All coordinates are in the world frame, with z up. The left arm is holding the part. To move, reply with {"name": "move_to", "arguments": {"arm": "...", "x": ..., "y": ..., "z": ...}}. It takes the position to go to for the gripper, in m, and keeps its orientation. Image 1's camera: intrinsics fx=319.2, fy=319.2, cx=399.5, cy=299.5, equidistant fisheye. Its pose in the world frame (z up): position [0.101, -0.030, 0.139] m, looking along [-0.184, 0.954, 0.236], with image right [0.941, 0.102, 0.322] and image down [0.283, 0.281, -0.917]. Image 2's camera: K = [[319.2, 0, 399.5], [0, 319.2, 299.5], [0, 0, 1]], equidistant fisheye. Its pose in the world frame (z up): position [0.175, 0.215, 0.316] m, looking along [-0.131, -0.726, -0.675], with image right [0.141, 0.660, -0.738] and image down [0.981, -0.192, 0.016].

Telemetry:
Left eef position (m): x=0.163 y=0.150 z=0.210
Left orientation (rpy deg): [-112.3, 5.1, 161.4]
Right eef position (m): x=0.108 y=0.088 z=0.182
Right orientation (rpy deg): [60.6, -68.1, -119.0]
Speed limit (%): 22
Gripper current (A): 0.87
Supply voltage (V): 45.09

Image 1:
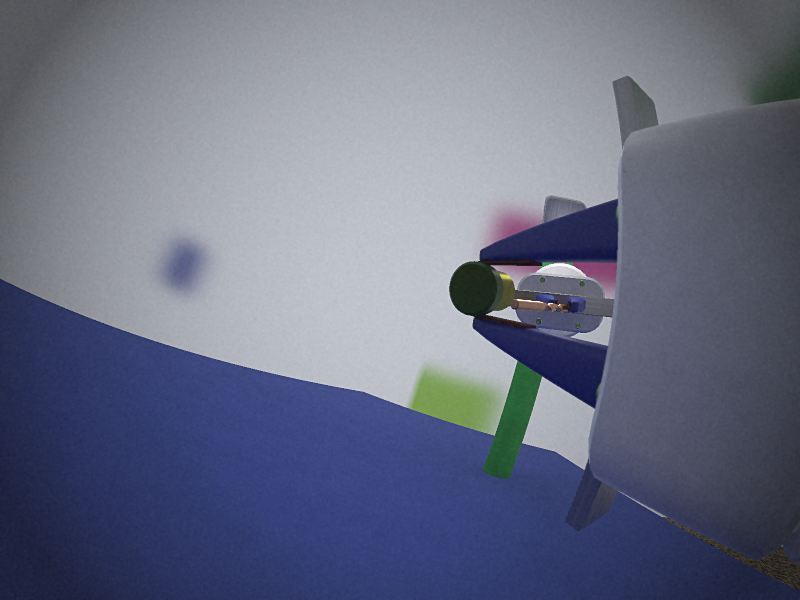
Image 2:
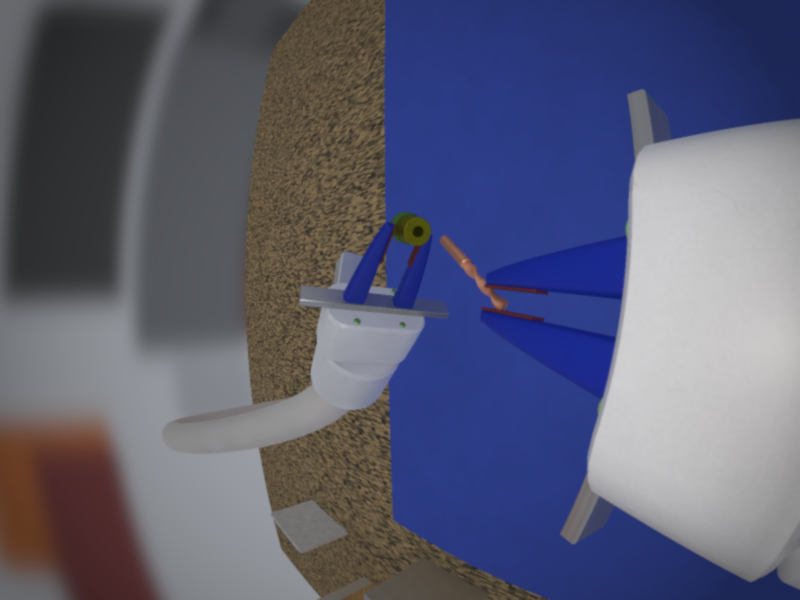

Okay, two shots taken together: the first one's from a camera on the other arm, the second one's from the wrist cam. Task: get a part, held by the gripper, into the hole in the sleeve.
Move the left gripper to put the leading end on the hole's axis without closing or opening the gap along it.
{"name": "move_to", "arguments": {"arm": "left", "x": 0.162, "y": 0.148, "z": 0.215}}
